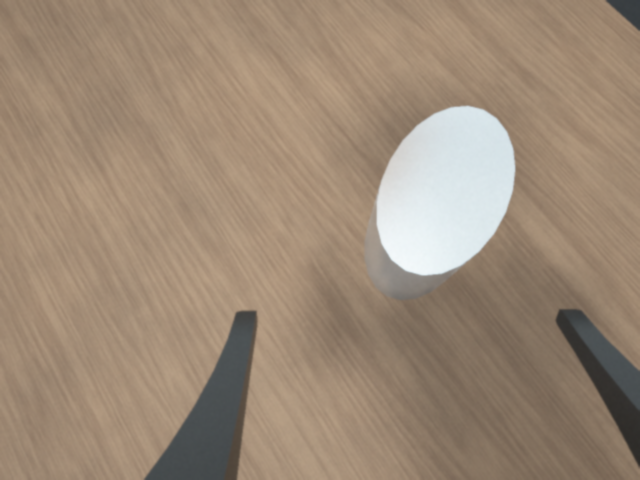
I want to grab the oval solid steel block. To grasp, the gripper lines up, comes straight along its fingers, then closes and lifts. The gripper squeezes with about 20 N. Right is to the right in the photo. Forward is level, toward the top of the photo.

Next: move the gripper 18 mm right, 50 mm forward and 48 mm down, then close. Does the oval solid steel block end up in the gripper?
Yes
